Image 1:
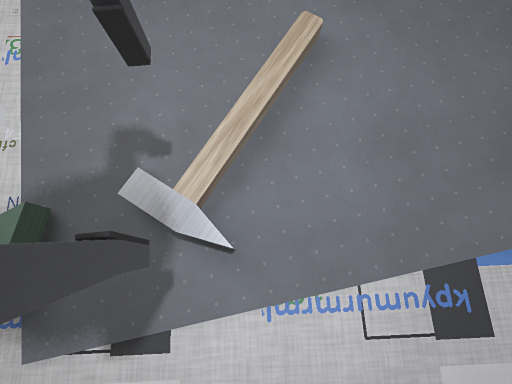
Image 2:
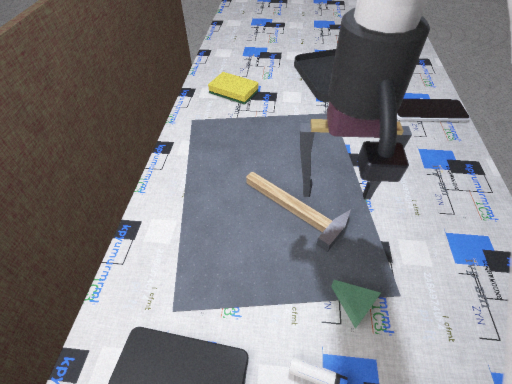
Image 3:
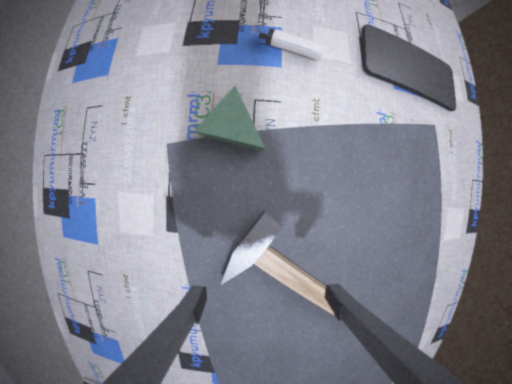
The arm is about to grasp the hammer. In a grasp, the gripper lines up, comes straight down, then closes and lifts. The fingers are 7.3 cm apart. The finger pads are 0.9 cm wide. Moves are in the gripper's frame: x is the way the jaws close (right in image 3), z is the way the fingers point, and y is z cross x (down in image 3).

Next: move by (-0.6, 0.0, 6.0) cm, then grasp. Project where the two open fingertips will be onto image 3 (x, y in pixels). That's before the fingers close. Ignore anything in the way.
(212, 258) and (296, 258)

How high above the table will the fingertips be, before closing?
2.6 cm

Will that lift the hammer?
No.
